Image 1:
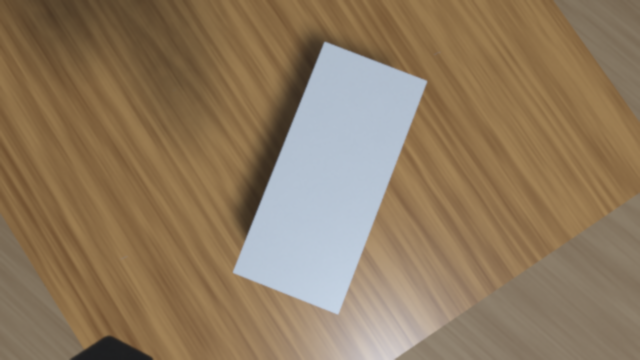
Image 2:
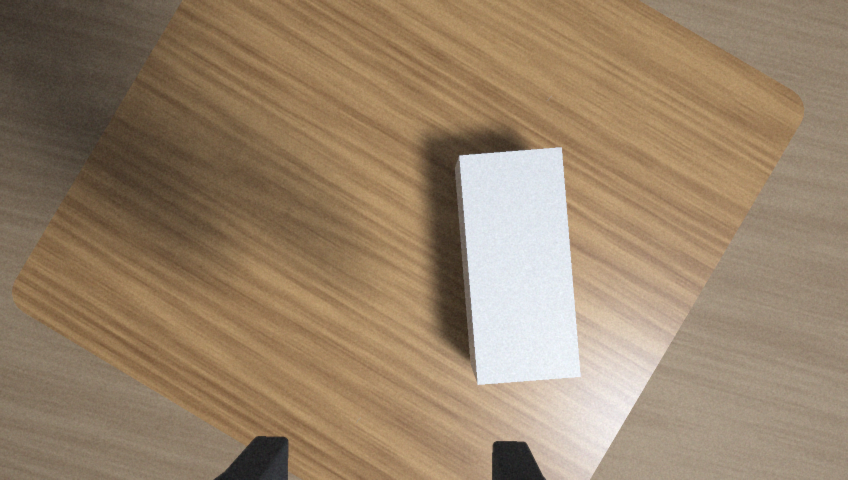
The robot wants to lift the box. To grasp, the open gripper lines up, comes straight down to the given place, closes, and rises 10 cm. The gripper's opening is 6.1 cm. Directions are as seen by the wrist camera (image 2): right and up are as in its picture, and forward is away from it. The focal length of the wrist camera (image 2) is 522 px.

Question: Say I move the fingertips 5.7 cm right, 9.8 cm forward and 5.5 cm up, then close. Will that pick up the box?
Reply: Yes

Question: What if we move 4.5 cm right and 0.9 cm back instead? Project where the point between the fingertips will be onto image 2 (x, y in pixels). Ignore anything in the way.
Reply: [548, 477]

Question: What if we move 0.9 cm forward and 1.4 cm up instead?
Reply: [391, 408]

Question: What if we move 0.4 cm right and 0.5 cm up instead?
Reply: [403, 445]

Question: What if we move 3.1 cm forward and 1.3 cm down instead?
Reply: [395, 463]

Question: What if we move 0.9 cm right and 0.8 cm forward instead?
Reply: [420, 453]

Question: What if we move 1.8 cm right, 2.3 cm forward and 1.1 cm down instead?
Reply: [447, 467]

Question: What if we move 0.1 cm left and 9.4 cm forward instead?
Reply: [401, 379]
